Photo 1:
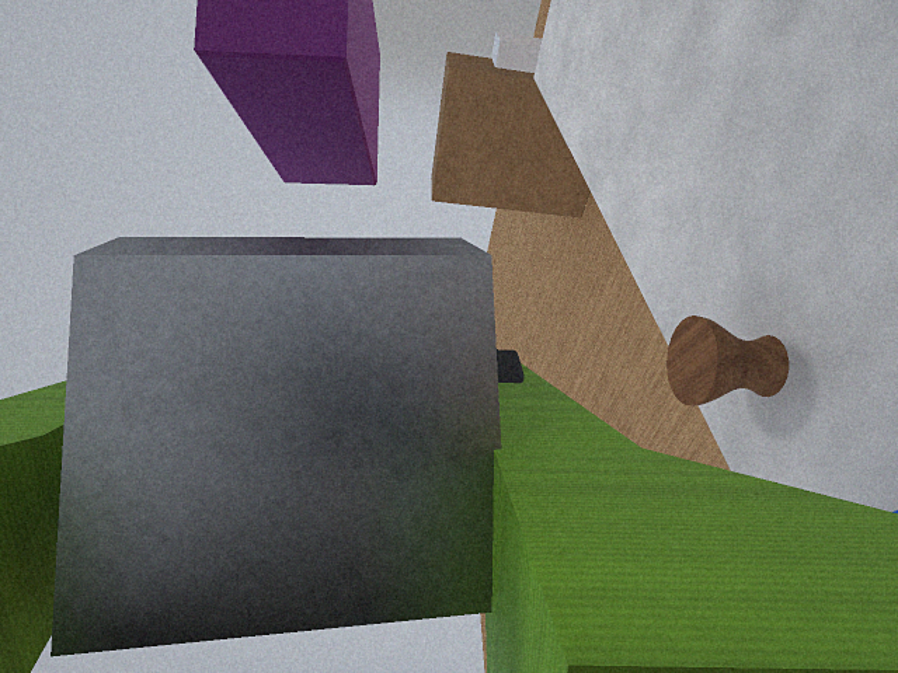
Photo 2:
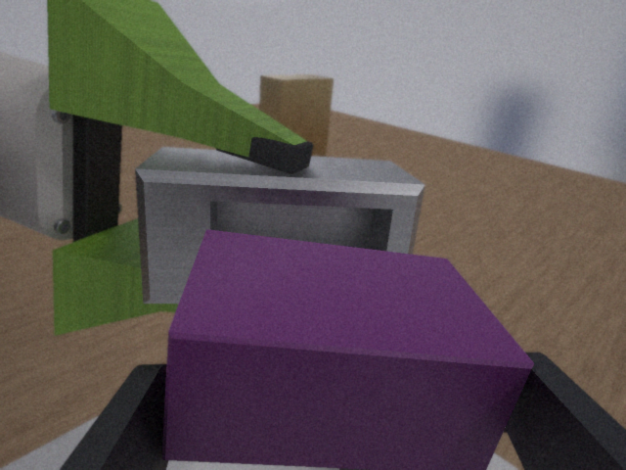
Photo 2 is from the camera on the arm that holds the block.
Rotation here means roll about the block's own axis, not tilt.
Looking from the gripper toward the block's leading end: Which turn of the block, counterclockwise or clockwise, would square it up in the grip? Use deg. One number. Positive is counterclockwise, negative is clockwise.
11
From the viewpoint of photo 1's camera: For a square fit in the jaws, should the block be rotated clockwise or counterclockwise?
clockwise
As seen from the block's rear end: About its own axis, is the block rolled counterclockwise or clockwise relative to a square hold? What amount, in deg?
11 degrees clockwise
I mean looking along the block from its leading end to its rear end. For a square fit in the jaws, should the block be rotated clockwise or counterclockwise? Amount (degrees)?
11 degrees clockwise
